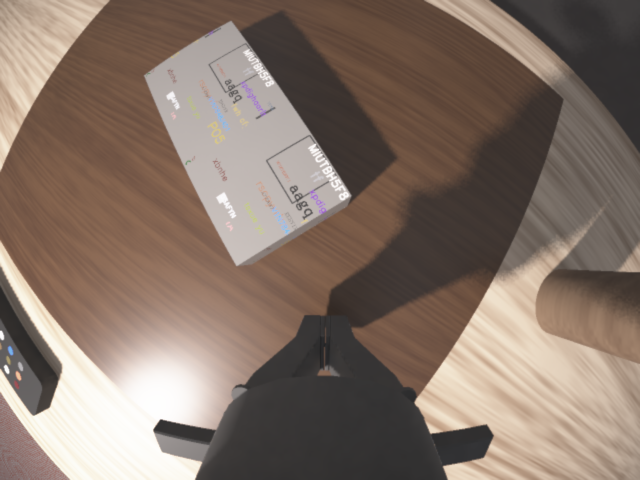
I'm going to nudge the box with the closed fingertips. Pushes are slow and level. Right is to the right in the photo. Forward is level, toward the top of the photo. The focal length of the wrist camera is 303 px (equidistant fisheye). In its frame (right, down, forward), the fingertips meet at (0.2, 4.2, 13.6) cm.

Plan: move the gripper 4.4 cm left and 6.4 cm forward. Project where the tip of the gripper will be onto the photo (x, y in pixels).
(232, 195)

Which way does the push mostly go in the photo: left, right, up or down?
up

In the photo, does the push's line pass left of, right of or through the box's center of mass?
Left of it

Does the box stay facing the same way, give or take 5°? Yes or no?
No
